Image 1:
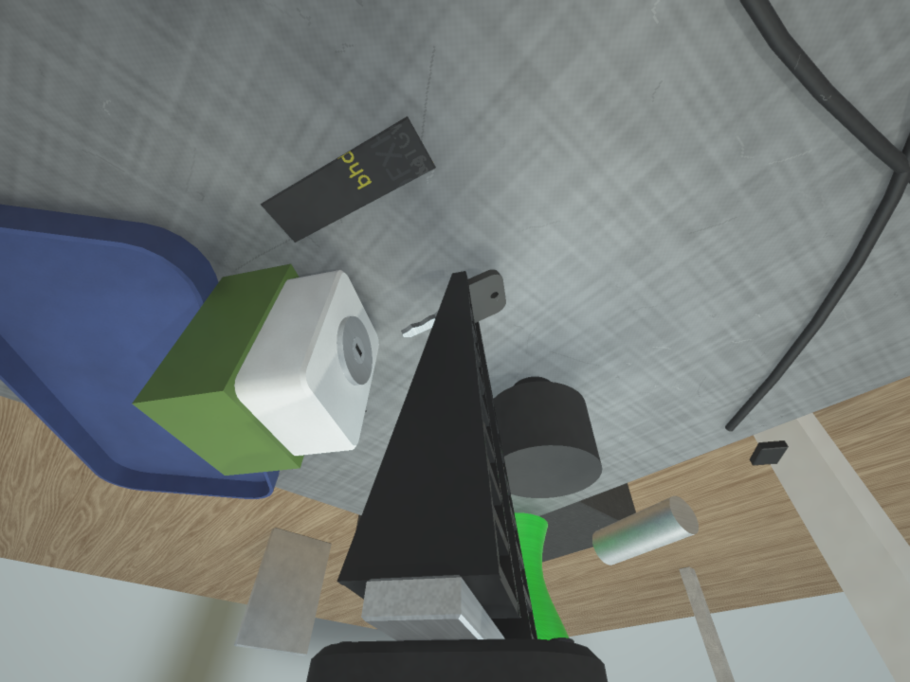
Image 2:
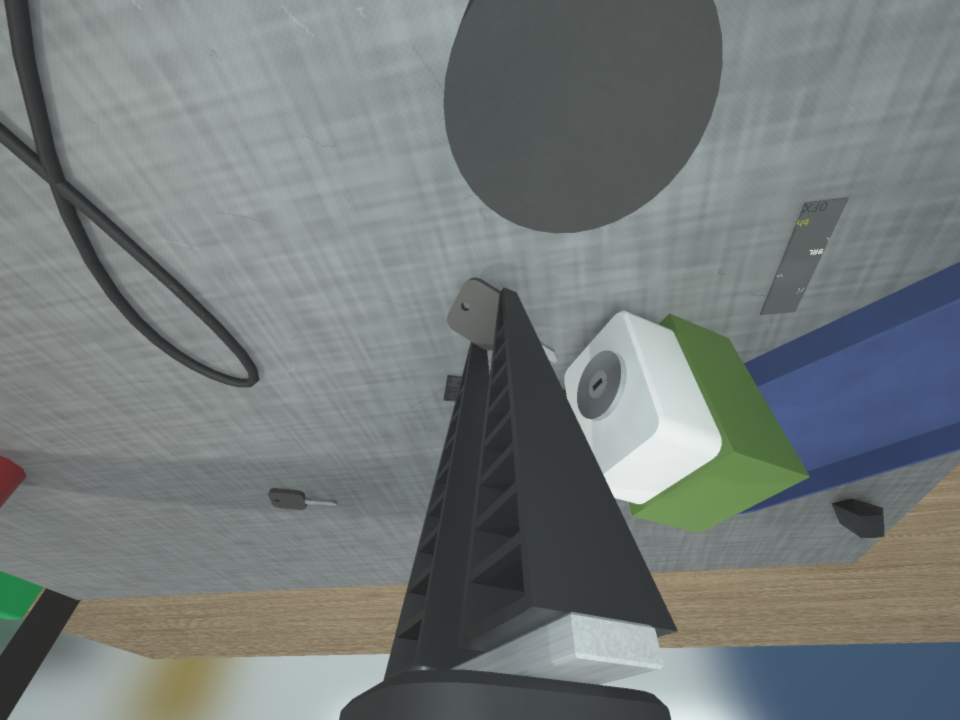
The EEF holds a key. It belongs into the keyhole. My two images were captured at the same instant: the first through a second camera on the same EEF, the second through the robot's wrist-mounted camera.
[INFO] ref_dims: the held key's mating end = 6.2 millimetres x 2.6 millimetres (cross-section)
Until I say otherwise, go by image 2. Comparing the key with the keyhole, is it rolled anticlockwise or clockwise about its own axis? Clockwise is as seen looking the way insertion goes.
anticlockwise

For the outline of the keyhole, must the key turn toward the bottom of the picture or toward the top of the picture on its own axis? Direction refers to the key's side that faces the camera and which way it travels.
down

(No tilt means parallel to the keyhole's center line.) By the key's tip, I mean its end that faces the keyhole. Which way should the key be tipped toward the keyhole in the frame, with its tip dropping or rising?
rising

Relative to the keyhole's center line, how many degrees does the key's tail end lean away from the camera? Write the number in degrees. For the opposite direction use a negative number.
18

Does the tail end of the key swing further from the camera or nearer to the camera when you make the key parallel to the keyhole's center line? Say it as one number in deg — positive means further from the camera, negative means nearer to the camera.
-18

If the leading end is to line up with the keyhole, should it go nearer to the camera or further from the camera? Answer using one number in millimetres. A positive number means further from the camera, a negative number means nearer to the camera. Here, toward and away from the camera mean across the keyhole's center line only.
-4.9

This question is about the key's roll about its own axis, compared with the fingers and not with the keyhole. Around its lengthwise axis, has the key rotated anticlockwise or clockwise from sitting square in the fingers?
anticlockwise

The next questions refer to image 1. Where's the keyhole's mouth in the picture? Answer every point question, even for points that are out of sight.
(358, 350)

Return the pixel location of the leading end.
(402, 333)

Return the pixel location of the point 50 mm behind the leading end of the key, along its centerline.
(502, 288)

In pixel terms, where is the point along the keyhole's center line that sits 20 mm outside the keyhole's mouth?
(401, 343)

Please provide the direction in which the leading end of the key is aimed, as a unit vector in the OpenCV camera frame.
[-0.91, 0.42, -0.08]

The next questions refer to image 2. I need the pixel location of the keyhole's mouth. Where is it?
(597, 384)

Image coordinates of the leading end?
(556, 360)

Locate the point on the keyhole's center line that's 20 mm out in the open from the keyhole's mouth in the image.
(557, 370)

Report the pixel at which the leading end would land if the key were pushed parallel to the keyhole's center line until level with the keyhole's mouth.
(594, 373)

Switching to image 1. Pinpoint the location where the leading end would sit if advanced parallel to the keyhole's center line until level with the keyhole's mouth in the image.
(361, 340)
